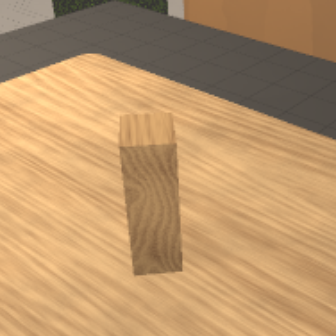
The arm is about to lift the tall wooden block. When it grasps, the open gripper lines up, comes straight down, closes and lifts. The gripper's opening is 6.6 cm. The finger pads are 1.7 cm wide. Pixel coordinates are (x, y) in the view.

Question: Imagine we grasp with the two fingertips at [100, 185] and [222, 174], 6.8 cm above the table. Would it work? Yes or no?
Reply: Yes
